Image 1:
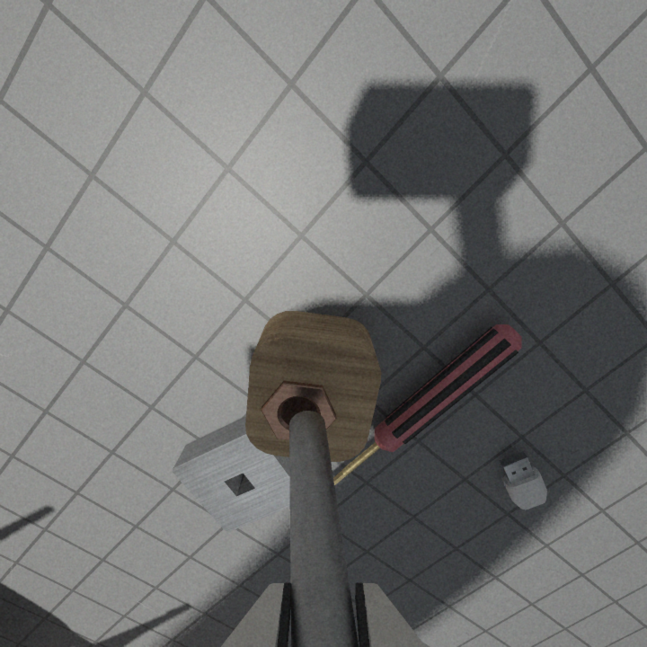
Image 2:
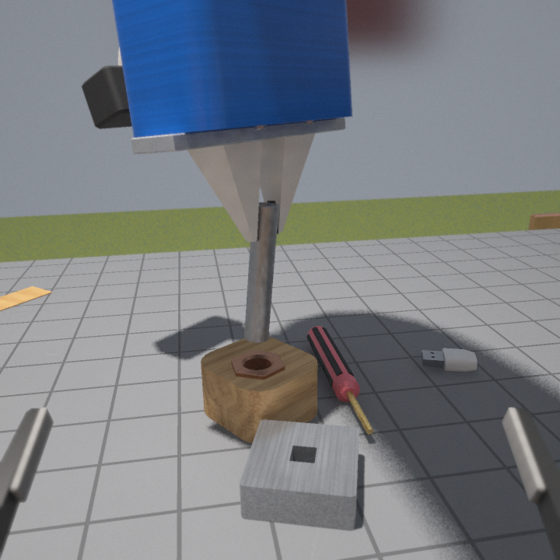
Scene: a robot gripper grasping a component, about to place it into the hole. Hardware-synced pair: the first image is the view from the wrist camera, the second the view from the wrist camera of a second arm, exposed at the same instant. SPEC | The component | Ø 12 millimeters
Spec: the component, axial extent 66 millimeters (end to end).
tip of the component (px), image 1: (307,425)
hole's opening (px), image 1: (298,414)
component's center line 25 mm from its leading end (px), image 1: (312,486)
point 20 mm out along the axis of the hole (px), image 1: (294,453)
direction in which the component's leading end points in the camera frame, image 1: [-0.09, -0.40, 0.91]
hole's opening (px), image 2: (257,362)
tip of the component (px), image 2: (256,337)
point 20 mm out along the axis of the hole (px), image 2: (256,324)
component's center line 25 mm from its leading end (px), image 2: (259,289)
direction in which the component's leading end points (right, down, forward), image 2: [-0.08, 0.96, 0.28]
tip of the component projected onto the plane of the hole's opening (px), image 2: (256,357)
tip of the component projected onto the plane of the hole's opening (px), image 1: (308,406)

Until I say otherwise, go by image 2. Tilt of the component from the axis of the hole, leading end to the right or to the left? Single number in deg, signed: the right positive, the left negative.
-5

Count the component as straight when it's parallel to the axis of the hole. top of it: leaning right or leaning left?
right

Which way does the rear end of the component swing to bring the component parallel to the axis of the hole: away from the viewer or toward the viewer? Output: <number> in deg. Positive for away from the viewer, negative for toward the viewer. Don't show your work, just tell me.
-2

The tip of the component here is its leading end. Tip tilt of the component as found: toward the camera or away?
As found, the tip is tilted 2° toward the camera.

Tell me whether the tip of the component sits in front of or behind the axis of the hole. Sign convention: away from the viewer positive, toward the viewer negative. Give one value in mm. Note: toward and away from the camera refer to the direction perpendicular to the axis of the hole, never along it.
5.0

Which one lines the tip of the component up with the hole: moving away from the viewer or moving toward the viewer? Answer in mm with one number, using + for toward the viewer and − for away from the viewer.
5.0

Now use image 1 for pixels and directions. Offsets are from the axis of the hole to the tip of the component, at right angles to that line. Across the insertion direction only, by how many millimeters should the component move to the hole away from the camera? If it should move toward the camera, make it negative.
+3.8 mm

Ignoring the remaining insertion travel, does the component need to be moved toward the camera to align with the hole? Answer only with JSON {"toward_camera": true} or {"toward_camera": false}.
{"toward_camera": false}
